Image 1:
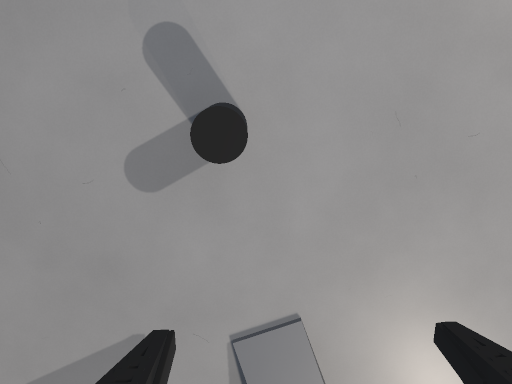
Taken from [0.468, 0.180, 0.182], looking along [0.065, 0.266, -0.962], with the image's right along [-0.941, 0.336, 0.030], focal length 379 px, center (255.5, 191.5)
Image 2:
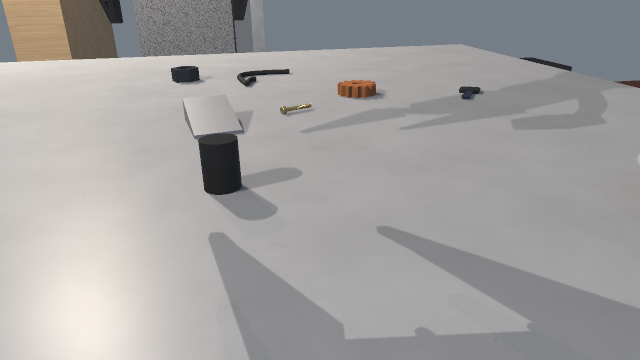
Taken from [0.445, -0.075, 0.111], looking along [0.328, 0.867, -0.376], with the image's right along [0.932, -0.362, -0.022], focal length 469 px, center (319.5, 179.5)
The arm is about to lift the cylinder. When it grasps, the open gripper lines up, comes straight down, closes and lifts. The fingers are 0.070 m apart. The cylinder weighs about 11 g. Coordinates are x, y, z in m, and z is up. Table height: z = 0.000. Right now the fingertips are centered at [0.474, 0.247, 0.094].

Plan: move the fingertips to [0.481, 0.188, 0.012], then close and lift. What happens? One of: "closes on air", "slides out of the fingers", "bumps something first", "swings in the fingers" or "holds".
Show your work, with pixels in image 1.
Open fingertips: [141, 115] and [300, 113]
Their height above the table: 0.012 m
Way in: clear.
The fingers overlap it by 0.019 m from their tips.
Width at the pads: 0.020 m
Once gripped, the pads press on it about 20° from head-on.
Weight: about 11 g
Center of mass: [221, 130], 0.007 m horizontally from the middle of where it's gripped
The pads can hold that.
Answer: holds

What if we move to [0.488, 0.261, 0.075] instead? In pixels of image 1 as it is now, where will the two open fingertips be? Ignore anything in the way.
[164, 348] and [374, 342]

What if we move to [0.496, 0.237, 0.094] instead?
[85, 335] and [348, 327]

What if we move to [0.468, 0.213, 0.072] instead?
[164, 195] and [395, 191]

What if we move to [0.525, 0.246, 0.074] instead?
[41, 344] and [254, 338]
